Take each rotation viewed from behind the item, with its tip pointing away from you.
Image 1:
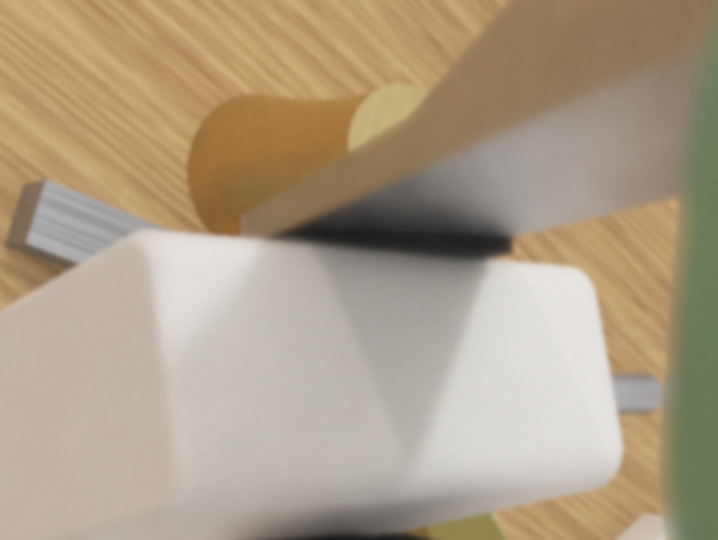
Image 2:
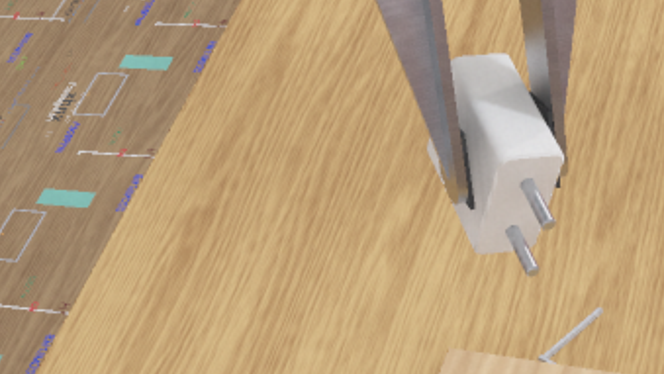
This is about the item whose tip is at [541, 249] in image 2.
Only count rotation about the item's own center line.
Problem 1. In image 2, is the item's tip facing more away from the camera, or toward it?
toward
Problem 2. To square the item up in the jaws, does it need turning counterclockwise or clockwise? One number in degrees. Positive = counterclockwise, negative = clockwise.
-13
